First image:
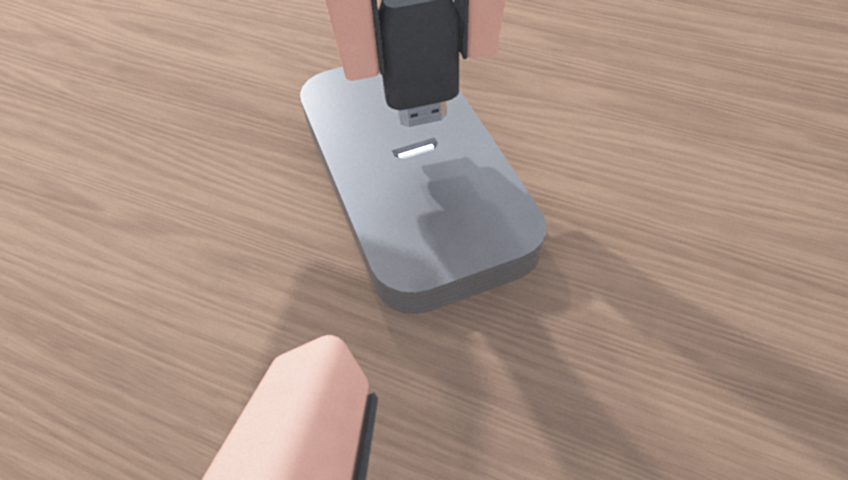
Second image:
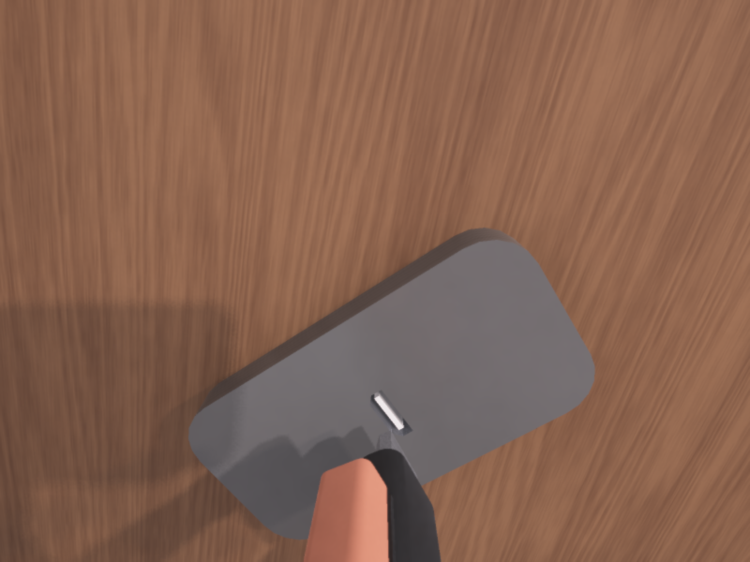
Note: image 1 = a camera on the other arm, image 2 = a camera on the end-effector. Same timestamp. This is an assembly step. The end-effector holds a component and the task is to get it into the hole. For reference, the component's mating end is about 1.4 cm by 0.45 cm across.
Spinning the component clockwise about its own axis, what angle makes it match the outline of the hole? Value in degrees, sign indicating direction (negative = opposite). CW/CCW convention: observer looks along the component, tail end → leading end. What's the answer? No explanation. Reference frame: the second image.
-7
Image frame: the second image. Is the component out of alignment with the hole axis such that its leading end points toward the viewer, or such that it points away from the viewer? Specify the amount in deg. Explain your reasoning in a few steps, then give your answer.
If it were straight, the component would be seen about 42° from end-on
It's seen about 41° from end-on
Its tail end leans 42 - 41 = 1° toward the viewer, so its leading end points away from the viewer
=> 1° away
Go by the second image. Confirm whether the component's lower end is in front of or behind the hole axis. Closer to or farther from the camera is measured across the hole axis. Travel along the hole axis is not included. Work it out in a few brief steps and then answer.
The second image: leading end at (395, 456), hole at (389, 415)
The first image: leading end at (423, 119), hole at (416, 148)
Let g be the gap along the axis, d the offset away from the second image's camera, and s the offset to the right in the second image
s ≈ 0.9 mm
In the second image it looks 9.0 mm out along the axis: 0.6 g + 0.8 d = 9.0
In the first image it looks 8.4 mm out along the axis: 0.71 g - 0.14 d + 0.69 s = 8.4
Solving: g = 11.5 mm, d = 2.6 mm
=> behind
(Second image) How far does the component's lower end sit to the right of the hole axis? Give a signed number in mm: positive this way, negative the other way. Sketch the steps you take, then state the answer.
Leading end at (395, 456), hole at (389, 415)
Gap along the axis ≈ 11.5 mm
Pushed straight in, it lands at (393, 423)
Its miss has a component of 3.5 px to the right
Scale that way ≈ 4.03 px/mm
Offset = 3.5 / 4.03 = 0.9 mm
=> 0.9
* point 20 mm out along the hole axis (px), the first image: (412, 97)
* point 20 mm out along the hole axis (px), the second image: (392, 475)
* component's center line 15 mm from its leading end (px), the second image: (398, 510)
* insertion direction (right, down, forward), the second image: [0.02, -0.35, 0.94]
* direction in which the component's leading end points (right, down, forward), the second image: [0.02, -0.34, 0.94]
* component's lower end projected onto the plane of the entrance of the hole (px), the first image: (424, 147)
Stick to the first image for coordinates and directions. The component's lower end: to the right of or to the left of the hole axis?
right
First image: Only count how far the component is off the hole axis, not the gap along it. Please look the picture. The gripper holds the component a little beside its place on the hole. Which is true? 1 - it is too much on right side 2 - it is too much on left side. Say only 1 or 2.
1
